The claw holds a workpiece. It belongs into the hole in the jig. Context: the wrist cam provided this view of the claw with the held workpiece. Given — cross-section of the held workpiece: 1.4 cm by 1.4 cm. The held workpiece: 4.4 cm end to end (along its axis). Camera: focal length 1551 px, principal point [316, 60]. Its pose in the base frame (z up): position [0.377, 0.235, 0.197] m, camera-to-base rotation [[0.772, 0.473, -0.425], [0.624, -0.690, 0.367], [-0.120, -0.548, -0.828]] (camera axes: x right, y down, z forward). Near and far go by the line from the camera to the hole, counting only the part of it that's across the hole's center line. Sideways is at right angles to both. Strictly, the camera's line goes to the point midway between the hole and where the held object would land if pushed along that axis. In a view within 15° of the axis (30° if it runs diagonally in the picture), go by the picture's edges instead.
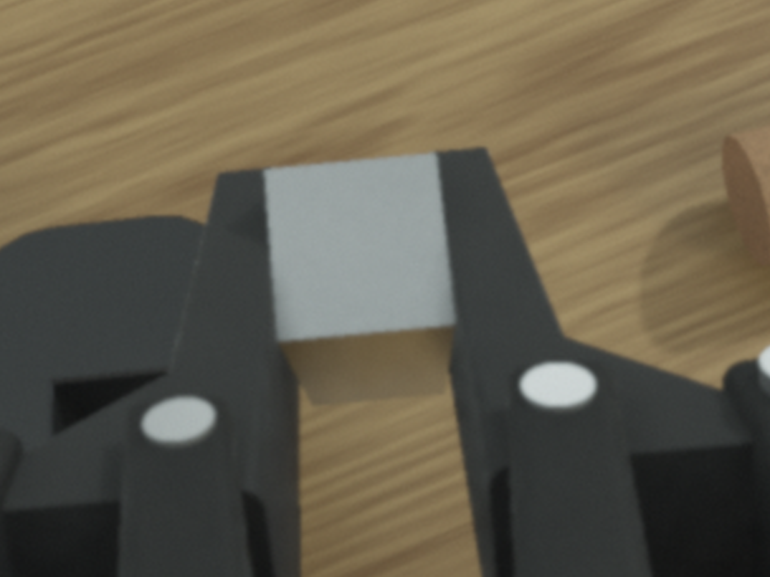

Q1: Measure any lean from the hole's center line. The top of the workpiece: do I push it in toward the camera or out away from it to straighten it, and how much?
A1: Out away from the camera, 15 degrees

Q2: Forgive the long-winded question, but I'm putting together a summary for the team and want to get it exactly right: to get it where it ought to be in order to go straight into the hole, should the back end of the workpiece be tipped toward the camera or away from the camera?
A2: Away

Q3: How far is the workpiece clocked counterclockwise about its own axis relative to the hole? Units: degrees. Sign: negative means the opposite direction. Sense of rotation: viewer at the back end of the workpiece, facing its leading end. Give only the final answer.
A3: 0

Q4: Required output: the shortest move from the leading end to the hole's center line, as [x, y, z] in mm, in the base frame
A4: [-19.4, -23.9, 0.0]

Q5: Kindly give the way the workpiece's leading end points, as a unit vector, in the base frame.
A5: [-0.20, 0.16, -0.97]

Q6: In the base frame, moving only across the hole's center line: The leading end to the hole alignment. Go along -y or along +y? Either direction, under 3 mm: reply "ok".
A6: -y

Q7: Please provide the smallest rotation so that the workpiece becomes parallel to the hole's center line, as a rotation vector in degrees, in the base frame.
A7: [-9, -12, 0]

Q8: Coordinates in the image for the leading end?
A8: [372, 334]

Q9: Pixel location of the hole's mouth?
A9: [115, 438]

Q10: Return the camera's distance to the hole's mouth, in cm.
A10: 18.1 cm

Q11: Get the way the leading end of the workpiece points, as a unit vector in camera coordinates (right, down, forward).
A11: [0.06, 0.33, 0.94]

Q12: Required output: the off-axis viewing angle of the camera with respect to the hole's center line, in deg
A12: 24°

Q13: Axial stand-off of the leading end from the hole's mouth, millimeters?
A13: 11 mm

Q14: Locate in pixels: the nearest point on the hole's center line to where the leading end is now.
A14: [92, 403]

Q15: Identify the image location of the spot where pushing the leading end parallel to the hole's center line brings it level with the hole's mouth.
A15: [380, 372]

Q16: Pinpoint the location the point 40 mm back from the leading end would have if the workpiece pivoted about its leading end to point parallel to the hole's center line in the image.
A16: [330, 146]
